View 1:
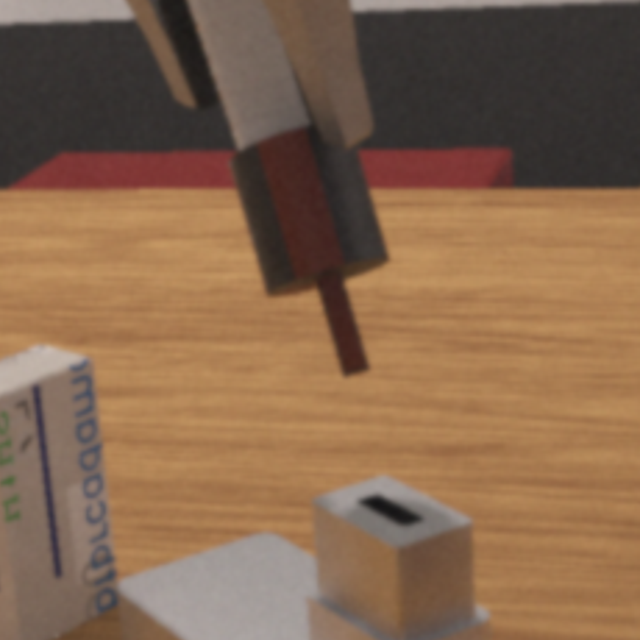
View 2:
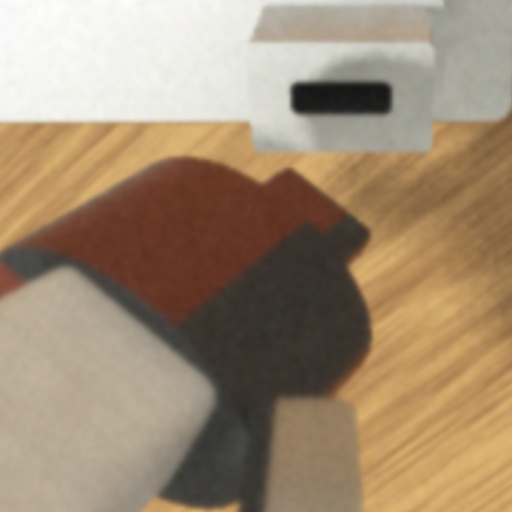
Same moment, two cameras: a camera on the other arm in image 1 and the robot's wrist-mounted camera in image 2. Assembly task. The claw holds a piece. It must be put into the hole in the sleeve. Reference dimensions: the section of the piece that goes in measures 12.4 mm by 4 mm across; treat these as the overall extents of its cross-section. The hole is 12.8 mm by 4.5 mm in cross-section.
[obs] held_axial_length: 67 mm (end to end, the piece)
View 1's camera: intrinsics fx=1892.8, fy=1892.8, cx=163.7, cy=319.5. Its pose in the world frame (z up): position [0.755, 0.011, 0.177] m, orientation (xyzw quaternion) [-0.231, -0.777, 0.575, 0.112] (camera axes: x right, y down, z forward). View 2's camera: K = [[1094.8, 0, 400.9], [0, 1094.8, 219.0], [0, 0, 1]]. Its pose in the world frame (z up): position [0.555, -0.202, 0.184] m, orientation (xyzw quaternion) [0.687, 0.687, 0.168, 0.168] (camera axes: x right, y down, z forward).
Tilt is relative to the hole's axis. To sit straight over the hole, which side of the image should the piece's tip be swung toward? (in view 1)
Left
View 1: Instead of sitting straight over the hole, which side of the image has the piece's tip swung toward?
Right
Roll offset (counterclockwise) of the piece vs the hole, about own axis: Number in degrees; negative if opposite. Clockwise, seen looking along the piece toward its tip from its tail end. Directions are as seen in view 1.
-30
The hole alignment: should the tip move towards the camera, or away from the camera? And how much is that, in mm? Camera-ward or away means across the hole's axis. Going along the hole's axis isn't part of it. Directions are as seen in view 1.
Away, 1.5 mm
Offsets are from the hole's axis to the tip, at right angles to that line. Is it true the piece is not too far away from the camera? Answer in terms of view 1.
Yes
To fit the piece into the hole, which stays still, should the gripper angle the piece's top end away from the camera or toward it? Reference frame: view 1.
Angle the top end 22 degrees toward the camera.
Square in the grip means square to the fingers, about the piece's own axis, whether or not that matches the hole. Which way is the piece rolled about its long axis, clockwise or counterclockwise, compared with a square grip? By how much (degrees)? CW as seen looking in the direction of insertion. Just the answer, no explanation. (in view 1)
Clockwise, 30°
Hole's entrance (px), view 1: (390, 509)
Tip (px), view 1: (356, 373)
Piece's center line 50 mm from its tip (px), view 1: (263, 55)
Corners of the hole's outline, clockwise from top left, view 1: (354, 500), (377, 493), (427, 519), (403, 527)
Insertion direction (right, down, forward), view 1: [0.09, 0.95, 0.31]
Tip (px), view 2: (323, 210)
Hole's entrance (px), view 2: (341, 98)
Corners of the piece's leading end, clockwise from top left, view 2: (288, 164), (373, 231), (358, 255), (275, 189)
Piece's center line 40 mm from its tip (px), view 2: (75, 409)
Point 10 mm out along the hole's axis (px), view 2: (336, 129)
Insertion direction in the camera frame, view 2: [0.00, -0.46, 0.89]
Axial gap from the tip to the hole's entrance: 23.0 mm
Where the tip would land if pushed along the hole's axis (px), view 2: (335, 127)
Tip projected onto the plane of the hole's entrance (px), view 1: (365, 515)
